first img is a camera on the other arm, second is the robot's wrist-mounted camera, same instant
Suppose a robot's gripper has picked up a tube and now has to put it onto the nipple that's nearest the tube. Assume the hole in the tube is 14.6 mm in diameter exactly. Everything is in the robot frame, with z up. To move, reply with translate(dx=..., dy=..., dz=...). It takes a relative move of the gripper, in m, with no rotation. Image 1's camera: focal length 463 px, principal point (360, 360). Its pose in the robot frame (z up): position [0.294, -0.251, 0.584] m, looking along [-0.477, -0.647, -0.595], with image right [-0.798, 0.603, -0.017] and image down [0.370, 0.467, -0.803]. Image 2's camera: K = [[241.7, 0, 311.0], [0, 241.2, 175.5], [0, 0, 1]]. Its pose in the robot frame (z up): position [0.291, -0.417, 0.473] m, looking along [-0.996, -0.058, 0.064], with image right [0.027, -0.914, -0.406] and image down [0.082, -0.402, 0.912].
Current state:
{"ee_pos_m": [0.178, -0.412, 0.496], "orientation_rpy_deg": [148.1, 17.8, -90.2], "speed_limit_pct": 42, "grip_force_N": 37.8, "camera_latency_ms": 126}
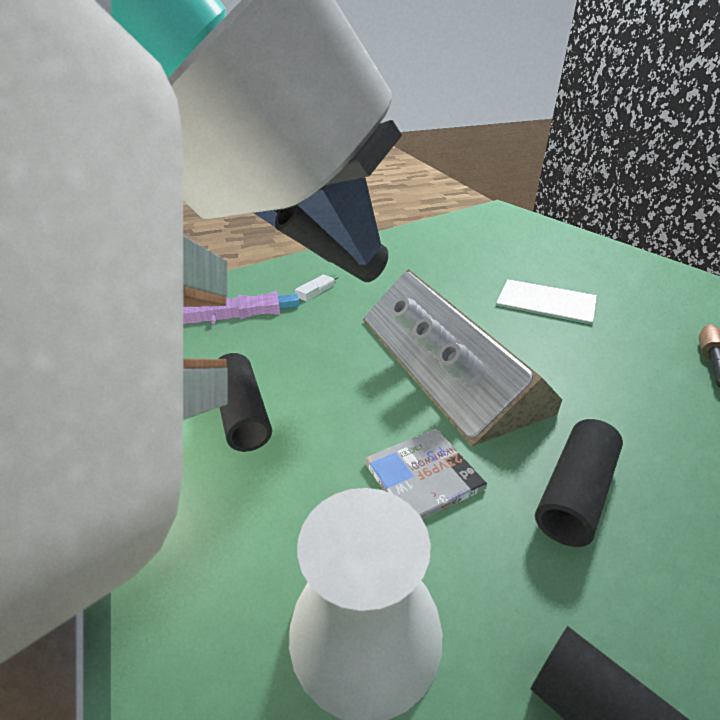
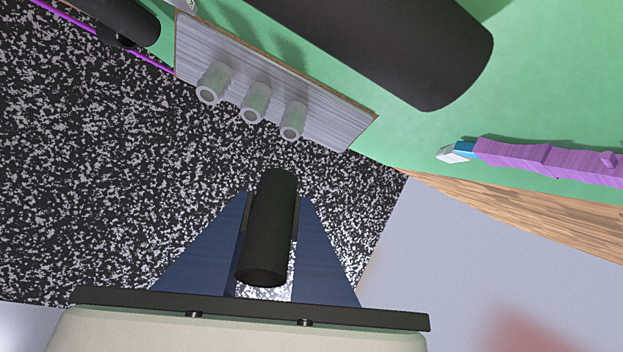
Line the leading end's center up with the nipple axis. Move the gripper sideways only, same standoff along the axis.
translate(dx=0.006, dy=0.002, dz=-0.005)

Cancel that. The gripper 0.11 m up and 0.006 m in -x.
translate(dx=-0.006, dy=0.000, dz=0.110)

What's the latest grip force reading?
37.8 N
